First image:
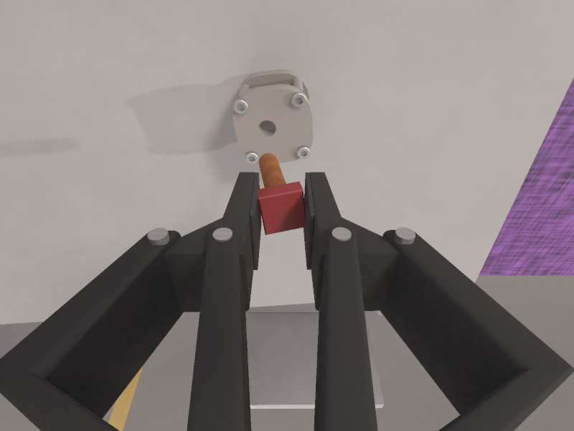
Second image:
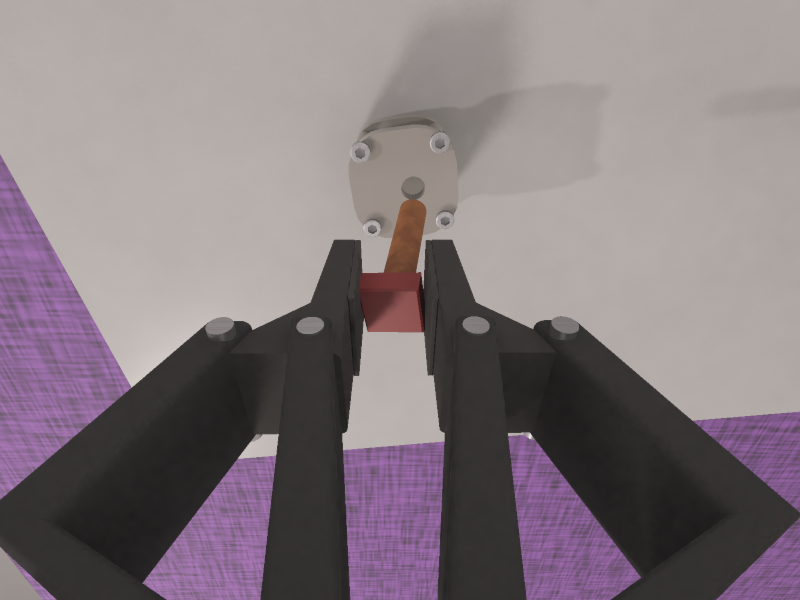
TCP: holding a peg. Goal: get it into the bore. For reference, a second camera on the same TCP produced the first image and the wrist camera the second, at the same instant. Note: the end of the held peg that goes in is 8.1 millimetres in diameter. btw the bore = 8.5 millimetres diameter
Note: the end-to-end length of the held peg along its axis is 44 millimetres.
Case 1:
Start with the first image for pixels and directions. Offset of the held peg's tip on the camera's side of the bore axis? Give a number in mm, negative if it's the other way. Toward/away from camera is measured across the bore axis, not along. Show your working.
The first image: leading end at [268, 162], bore at [267, 128]
The second image: leading end at [413, 211], bore at [413, 188]
Let g be the gap along the axis, d the offset away from the first image's camera, and s the offset to the right in the first image
s ≈ 1.3 mm
In the first image it looks 13.9 mm out along the axis: 0.46 g + 0.89 d - 0.01 s = 13.9
In the second image it looks 6.6 mm out along the axis: 0.31 g - 0.93 d - 0.22 s = 6.6
Solving: g = 27.1 mm, d = 1.6 mm
=> -1.6

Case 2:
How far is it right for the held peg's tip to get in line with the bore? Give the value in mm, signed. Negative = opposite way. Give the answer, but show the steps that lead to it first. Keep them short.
Leading end at [268, 162], bore at [267, 128]
Gap along the axis ≈ 27.0 mm
Pushed straight in, it lands at [269, 131]
Its miss has a component of 2.7 px right
Scale that way ≈ 2.05 px/mm
Offset = 2.7 / 2.05 = 1.3 mm
=> -1.3

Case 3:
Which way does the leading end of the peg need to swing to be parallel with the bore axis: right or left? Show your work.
Leading end at [268, 162]
30 mm back along its center line: [277, 193]
If it were straight, that would be at [265, 208]
The difference has a component of 11.0 px right
At about 2.81 px/mm, that's 11.0 / 2.81 = 3.9 mm
Its tail end leans asin(3.9 / 30) = 7° that way, so its leading end points left
=> Right

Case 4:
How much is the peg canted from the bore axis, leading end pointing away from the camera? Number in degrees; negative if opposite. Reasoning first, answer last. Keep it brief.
Leading end at [268, 162]
30 mm back along its center line: [277, 193]
If it were straight, that would be at [265, 208]
The difference has a component of 13.6 px towards the camera
At about 2.16 px/mm, that's 13.6 / 2.16 = 6.3 mm
Its tail end leans asin(6.3 / 30) = 12° that way, so its leading end points away from the camera
=> 12

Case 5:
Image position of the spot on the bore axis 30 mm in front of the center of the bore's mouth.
[265, 162]

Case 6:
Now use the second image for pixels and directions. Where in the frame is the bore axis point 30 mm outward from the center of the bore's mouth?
[417, 220]

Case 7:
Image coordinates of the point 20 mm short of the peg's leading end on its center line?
[404, 250]

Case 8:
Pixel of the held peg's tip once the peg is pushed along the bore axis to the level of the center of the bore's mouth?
[410, 183]

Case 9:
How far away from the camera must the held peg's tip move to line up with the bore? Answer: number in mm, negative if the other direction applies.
1.9

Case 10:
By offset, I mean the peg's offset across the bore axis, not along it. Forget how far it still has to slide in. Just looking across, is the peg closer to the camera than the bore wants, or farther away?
closer
